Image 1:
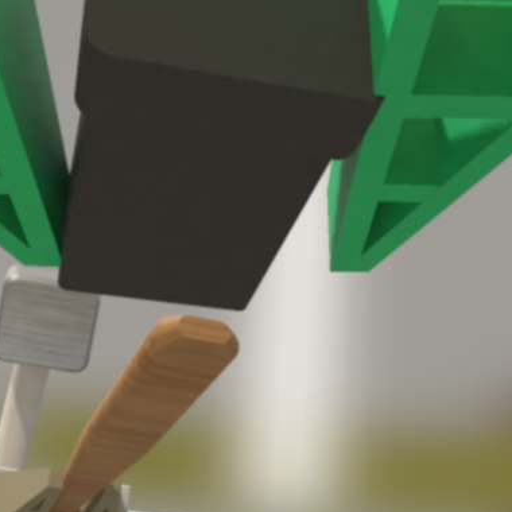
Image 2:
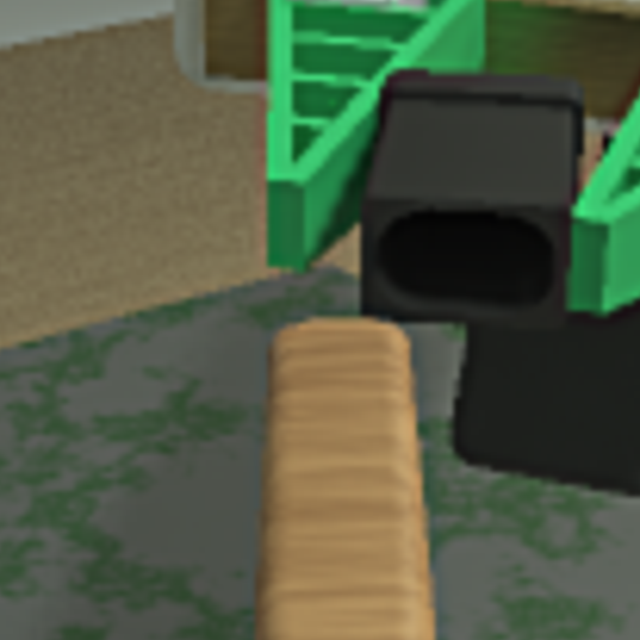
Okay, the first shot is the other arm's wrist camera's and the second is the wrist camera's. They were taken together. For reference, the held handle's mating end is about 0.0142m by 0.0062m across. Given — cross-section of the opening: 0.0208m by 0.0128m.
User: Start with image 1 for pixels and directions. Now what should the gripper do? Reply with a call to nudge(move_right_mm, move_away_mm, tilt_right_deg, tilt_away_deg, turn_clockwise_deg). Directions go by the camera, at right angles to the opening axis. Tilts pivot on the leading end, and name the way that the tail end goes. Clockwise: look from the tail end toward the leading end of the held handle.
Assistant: nudge(-10.6, -5.4, 6, 2, 2)
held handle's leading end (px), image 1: (204, 329)
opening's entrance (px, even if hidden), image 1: (156, 247)
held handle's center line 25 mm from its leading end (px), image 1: (159, 386)
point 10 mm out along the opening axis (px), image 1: (143, 283)
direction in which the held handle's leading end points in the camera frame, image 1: [0.35, -0.41, -0.84]
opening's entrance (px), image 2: (465, 263)
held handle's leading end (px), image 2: (338, 336)
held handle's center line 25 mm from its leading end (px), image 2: (340, 447)
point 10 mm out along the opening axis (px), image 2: (461, 298)
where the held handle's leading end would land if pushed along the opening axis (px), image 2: (361, 244)
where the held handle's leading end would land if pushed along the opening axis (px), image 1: (246, 247)
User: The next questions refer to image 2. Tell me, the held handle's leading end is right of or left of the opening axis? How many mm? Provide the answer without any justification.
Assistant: 11.9 mm left
